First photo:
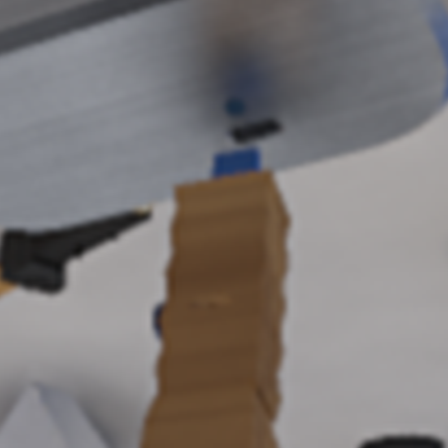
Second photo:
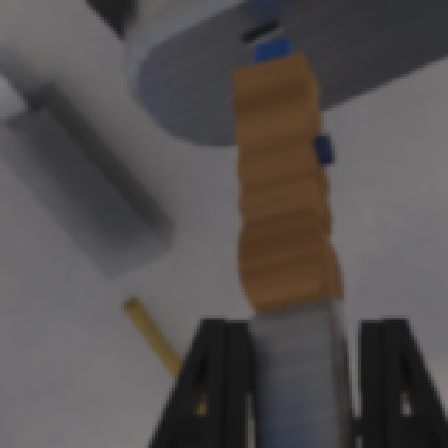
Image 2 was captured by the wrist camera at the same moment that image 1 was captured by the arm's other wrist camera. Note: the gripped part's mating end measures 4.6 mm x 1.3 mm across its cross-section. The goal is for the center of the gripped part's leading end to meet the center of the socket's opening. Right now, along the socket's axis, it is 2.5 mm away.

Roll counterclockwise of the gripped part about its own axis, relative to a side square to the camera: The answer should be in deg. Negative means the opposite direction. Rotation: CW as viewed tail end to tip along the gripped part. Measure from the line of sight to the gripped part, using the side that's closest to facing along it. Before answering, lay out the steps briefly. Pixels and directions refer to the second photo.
Across its tip, its midline runs from [256, 49] to [290, 39]
Square to the camera, that would run from [255, 45] to [290, 43]
So it's rolled about 16° counterclockwise
Answer: 16
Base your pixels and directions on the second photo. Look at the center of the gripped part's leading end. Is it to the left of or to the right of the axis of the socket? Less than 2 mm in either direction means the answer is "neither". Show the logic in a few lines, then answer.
Tip at [273, 44], socket at [260, 33]
Gap along the axis ≈ 2.5 mm
Pushed straight in, it lands at [271, 30]
Its miss has a component of 11.0 px right
Scale that way ≈ 7.72 px/mm
Offset = 11.0 / 7.72 = 1.4 mm
Answer: neither
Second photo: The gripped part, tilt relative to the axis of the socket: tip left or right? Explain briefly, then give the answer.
Tip at [273, 44]
50 mm back along its center line: [301, 395]
If it were straight, that would be at [315, 381]
The difference has a component of 15.5 px left
At about 9.34 px/mm, that's 15.5 / 9.34 = 1.7 mm
Its tail end leans asin(1.7 / 50) = 2° that way, so its tip points right
Answer: right
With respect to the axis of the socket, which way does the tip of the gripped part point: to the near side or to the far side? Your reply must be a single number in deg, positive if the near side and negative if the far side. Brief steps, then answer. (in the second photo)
Tip at [273, 44]
50 mm back along its center line: [301, 395]
If it were straight, that would be at [315, 381]
The difference has a component of 12.6 px to the far side
At about 4.67 px/mm, that's 12.6 / 4.67 = 2.7 mm
Its tail end leans asin(2.7 / 50) = 3° that way, so its tip points to the near side
Answer: 3
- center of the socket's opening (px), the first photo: [254, 132]
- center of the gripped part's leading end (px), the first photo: [237, 154]
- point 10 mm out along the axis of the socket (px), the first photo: [244, 218]
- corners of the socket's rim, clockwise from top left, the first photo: [225, 133], [274, 119], [283, 132], [234, 145]
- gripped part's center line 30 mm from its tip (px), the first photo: [216, 421]
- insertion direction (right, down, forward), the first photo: [0.10, -0.89, 0.44]
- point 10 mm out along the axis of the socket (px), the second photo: [267, 90]
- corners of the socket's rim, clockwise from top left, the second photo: [239, 37], [274, 20], [281, 29], [247, 46]
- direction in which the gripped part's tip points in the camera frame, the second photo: [-0.07, -0.87, 0.50]
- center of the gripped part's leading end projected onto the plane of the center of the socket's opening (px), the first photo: [239, 133]
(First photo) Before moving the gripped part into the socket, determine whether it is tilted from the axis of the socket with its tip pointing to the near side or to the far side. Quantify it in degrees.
far side, 3 degrees
